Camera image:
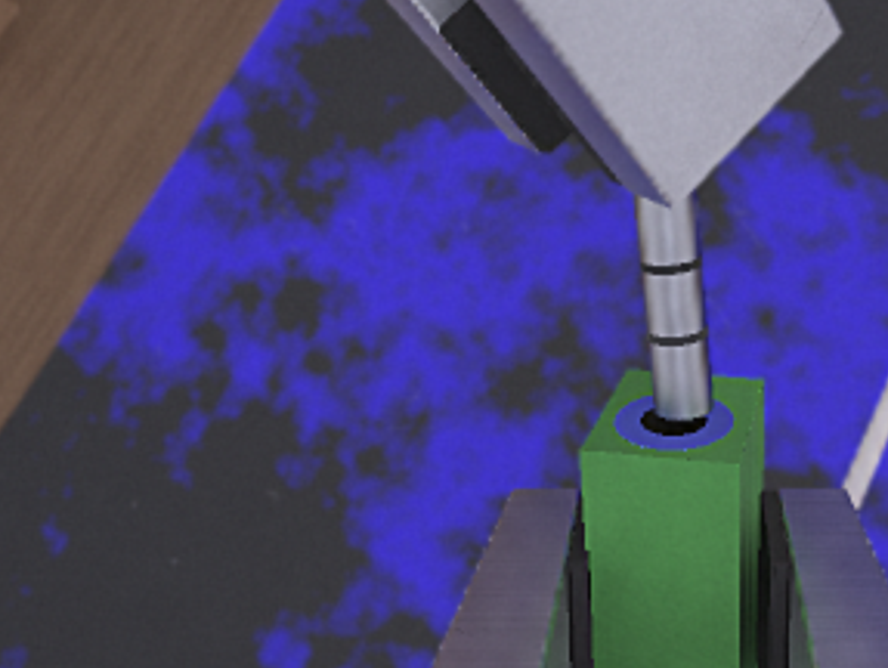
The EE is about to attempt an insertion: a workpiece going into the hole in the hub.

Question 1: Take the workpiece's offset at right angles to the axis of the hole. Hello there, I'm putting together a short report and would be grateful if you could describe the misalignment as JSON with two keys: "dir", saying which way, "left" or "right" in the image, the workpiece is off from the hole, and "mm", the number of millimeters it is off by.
{"dir": "right", "mm": 1.1}
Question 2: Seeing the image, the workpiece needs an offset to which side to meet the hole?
The left
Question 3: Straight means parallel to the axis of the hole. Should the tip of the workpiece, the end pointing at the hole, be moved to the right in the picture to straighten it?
No
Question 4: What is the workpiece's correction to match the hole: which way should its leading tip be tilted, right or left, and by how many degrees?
Left, 3.8 degrees
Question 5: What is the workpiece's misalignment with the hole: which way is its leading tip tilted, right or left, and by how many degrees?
Right, 3.8 degrees
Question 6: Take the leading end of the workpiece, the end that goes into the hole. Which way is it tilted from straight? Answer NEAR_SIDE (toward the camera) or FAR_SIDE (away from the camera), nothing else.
NEAR_SIDE
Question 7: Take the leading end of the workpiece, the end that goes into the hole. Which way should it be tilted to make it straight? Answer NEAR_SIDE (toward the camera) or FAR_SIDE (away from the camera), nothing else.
FAR_SIDE
